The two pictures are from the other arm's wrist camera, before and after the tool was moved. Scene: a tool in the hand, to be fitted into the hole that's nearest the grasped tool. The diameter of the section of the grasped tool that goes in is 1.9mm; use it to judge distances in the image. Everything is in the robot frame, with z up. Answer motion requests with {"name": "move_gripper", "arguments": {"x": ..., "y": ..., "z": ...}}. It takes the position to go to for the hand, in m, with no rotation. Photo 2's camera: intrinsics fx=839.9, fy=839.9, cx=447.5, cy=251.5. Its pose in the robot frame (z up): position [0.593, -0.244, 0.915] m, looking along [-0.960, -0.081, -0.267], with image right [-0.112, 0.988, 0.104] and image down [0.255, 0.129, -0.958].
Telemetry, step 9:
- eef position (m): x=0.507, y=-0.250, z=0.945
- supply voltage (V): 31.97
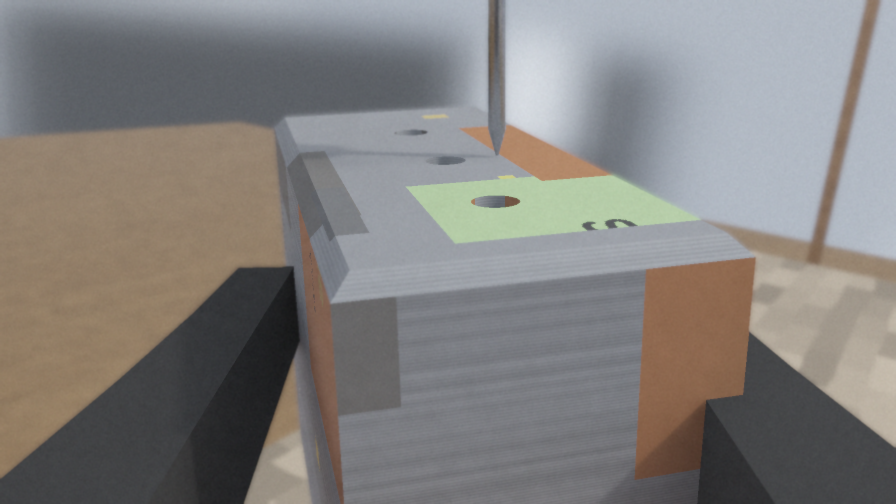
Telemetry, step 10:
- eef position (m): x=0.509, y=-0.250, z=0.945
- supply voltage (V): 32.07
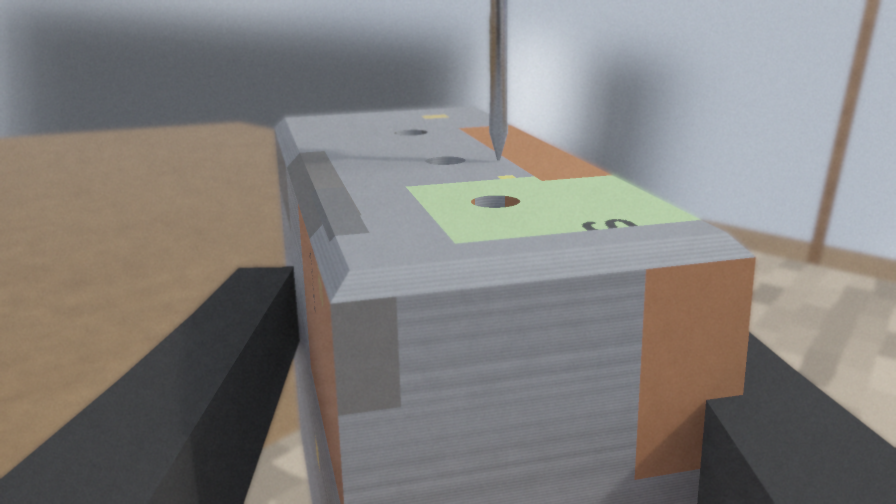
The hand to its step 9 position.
{"name": "move_gripper", "arguments": {"x": 0.507, "y": -0.250, "z": 0.945}}
